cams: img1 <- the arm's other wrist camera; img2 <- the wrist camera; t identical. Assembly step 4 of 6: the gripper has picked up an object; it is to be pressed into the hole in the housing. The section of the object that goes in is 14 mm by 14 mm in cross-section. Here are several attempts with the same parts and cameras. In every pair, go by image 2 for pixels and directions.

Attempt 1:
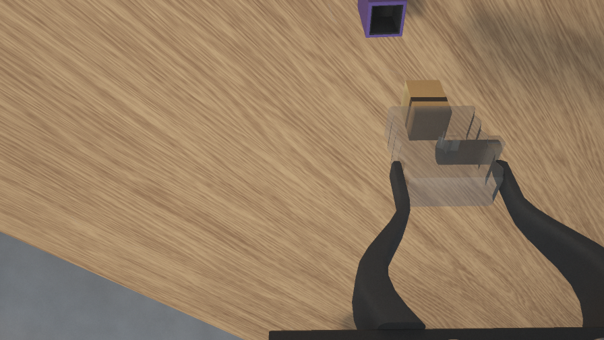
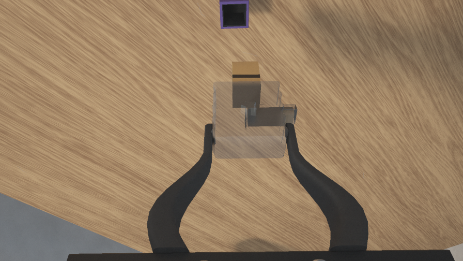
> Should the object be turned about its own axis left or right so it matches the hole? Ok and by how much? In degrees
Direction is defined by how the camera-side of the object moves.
left, 1°
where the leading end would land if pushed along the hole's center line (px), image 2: (238, 15)

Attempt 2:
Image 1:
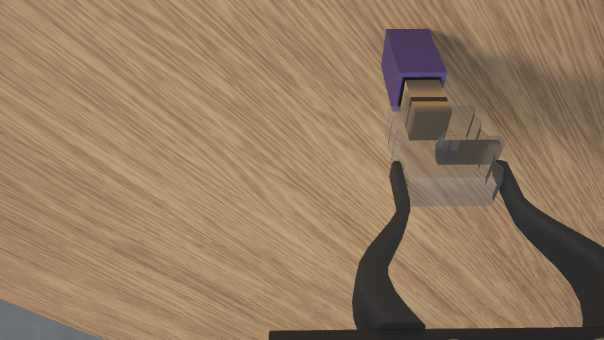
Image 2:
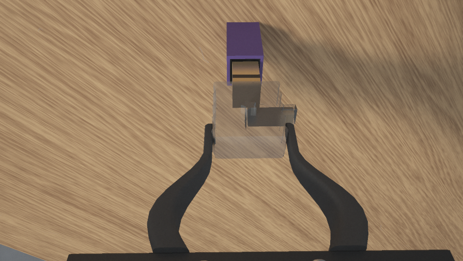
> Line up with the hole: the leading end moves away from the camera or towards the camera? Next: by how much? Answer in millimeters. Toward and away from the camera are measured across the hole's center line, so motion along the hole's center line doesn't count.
0 mm
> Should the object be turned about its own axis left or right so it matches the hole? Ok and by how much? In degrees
0°
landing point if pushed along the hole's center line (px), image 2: (244, 71)
